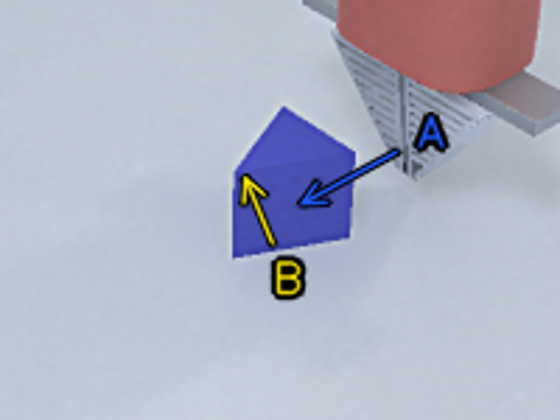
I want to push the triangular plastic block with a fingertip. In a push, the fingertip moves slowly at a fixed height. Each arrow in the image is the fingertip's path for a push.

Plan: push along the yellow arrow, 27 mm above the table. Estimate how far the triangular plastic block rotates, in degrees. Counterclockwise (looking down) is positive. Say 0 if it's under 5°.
-44
